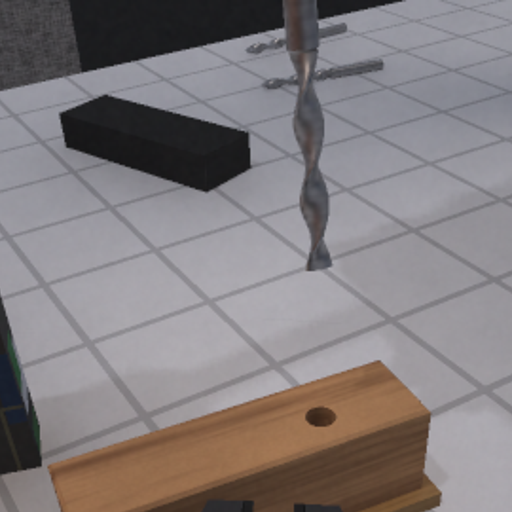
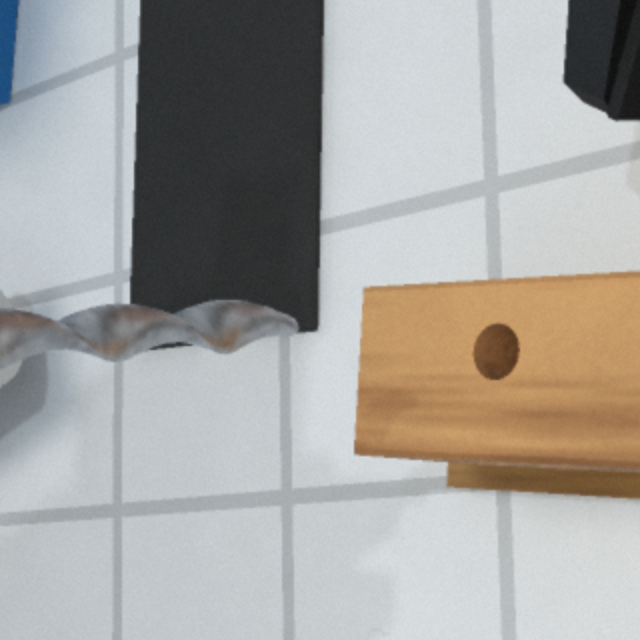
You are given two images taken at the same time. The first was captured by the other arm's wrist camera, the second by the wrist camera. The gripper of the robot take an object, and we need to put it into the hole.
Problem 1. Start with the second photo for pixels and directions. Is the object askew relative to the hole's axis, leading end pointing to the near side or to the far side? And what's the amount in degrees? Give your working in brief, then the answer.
If it were straight, the object would be seen about 46° from end-on
It's seen about 45° from end-on
Its tail end leans 46 - 45 = 1° to the near side, so its leading end points to the far side
Answer: 1° to the far side
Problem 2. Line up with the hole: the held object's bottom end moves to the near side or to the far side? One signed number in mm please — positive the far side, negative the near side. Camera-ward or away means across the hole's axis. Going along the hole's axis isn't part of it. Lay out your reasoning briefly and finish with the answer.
The second photo: leading end at [279, 324], hole at [496, 351]
The first photo: leading end at [319, 267], hole at [320, 416]
Let g be the gap along the axis, d the offset away from the second photo's camera, and s the offset downward in the second photo
s ≈ 0.9 mm
In the second photo it looks 20.4 mm out along the axis: 0.61 g + 0.8 d = 20.4
In the first photo it looks -0.4 mm across the axis (right is positive): 0.94 d - 0.33 s = -0.4
Solving: g = 33.6 mm, d = -0.1 mm
Answer: 0.1
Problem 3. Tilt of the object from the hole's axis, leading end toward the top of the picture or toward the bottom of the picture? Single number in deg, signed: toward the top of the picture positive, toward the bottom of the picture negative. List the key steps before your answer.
Leading end at [279, 324]
20 mm back along its center line: [113, 333]
If it were straight, that would be at [113, 297]
The difference has a component of 35.7 px toward the bottom of the picture
At about 11.8 px/mm, that's 35.7 / 11.8 = 3.0 mm
Its tail end leans asin(3.0 / 20) = 9° that way, so its leading end points toward the top of the picture
Answer: 9
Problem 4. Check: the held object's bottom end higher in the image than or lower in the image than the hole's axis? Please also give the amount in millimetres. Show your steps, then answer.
Leading end at [279, 324], hole at [496, 351]
Gap along the axis ≈ 33.8 mm
Pushed straight in, it lands at [496, 359]
Its miss has a component of 7.9 px toward the bottom of the picture
Scale that way ≈ 9.06 px/mm
Offset = 7.9 / 9.06 = 0.9 mm
Answer: 0.9 mm lower
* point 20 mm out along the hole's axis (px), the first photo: [321, 335]
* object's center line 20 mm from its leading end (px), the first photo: [310, 151]
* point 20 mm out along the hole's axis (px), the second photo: [376, 331]
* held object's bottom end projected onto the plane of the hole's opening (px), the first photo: [318, 414]
